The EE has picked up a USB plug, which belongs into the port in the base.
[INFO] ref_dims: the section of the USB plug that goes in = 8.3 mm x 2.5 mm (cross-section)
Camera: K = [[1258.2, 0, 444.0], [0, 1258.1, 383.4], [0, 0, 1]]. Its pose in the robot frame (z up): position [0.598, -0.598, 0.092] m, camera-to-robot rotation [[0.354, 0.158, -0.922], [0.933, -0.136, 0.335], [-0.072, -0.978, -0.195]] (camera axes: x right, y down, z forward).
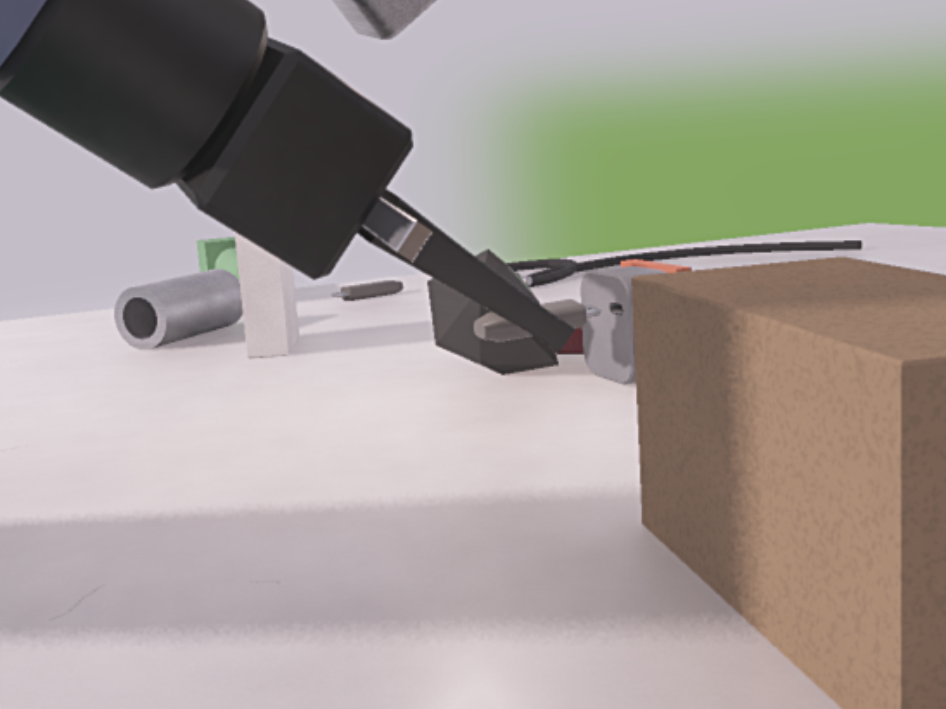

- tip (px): [594, 309]
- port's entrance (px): [616, 308]
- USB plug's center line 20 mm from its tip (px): [545, 318]
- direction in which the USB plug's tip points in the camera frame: [0.88, -0.17, 0.43]
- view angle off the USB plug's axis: 57 deg
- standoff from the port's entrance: 9 mm
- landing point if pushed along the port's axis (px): [616, 306]
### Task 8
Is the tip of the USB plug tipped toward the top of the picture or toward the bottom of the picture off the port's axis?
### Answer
up
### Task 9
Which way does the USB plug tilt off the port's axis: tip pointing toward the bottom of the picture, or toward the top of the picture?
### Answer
up
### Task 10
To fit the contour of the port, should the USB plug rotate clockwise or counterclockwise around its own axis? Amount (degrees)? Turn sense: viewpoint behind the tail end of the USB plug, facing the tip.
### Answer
Can't tell exactly from this view: somewhere between 4 deg counterclockwise and 38 deg counterclockwise. I'd look again from closer, or from another side.
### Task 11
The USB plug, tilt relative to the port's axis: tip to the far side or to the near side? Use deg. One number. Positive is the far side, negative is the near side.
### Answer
6
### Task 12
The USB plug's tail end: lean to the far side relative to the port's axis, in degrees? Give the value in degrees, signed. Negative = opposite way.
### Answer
-6
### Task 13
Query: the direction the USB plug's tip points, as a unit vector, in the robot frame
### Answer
[-0.11, 0.99, 0.02]
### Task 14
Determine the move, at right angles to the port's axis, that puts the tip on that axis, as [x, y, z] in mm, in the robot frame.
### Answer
[-0.3, 0.0, -0.8]
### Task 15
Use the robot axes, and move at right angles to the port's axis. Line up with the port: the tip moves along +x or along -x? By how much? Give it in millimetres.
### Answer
0 mm
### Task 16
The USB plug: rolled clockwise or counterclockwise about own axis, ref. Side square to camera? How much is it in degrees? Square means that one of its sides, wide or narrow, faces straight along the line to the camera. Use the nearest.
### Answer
Can't tell exactly from this view: probably between 42 deg clockwise and 8 deg clockwise. I'd look again from closer, or from another side.
